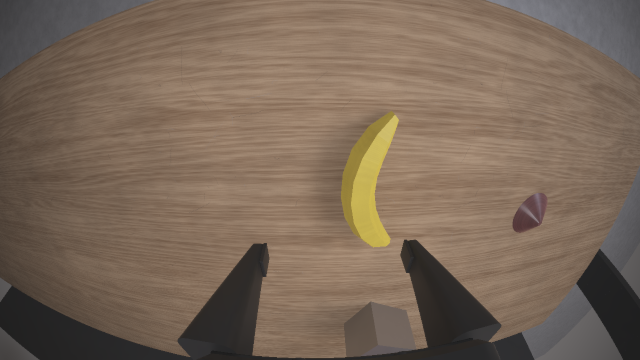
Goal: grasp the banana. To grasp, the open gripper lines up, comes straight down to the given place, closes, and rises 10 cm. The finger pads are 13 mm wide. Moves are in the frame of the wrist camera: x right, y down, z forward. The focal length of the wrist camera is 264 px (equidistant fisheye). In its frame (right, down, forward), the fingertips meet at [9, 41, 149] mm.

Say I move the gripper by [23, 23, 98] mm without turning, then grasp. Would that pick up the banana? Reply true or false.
false

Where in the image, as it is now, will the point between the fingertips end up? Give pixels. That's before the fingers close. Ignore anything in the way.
[353, 246]

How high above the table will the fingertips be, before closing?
3 mm

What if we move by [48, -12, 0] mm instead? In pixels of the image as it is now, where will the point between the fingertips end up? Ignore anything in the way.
[416, 227]

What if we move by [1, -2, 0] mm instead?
[338, 246]

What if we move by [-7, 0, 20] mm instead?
[323, 242]

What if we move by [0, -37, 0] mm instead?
[336, 186]
